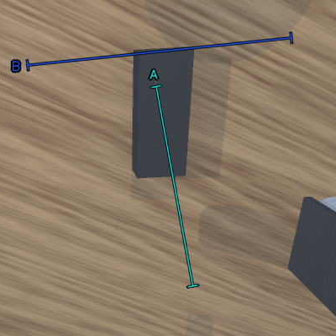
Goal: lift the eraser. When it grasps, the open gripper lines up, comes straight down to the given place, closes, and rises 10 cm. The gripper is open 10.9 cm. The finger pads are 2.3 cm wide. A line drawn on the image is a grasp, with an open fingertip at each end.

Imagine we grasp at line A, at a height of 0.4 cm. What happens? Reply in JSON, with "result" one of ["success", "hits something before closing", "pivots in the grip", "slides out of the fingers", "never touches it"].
{"result": "hits something before closing"}
